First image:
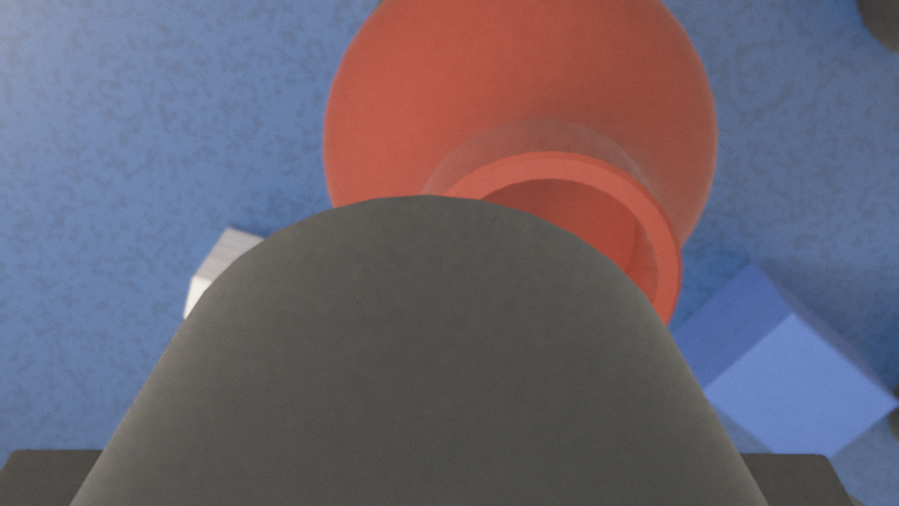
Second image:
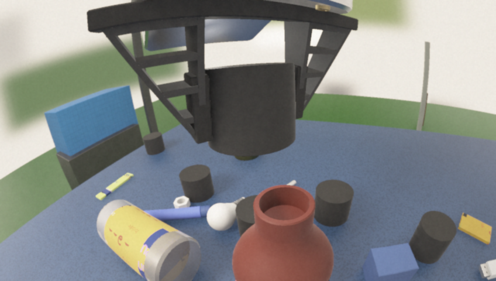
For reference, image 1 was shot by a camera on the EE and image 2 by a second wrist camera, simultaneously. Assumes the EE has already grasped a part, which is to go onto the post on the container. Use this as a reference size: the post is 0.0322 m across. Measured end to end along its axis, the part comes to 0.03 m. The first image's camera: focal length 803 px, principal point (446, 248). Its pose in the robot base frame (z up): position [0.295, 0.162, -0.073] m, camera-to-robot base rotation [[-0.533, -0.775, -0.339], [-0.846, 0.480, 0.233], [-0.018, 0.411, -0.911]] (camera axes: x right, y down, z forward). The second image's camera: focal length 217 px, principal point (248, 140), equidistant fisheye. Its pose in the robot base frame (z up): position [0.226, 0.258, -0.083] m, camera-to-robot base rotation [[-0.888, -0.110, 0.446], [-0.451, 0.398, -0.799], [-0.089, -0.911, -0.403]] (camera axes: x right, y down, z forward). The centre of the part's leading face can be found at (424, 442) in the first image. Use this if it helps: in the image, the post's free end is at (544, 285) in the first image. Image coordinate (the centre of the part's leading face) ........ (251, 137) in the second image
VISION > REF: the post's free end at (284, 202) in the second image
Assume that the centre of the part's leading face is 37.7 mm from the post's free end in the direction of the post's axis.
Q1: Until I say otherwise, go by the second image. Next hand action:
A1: Tilt the part's back end 3° to the near side, pivoting on its leading end. Move the part 13.8 mm right and 1.5 mm to the far side. Then guide it straight on.
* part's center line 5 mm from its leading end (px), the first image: (424, 489)
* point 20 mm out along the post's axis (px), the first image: (563, 382)
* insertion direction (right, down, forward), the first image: [0.02, -0.41, 0.91]
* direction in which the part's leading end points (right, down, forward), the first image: [-0.02, -0.38, 0.92]
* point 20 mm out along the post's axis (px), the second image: (284, 169)
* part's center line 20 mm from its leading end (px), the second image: (248, 90)
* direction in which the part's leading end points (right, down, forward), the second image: [0.07, 0.93, 0.36]
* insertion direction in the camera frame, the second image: [0.09, 0.91, 0.40]
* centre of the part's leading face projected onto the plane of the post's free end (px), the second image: (257, 205)
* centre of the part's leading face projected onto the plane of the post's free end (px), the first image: (438, 233)
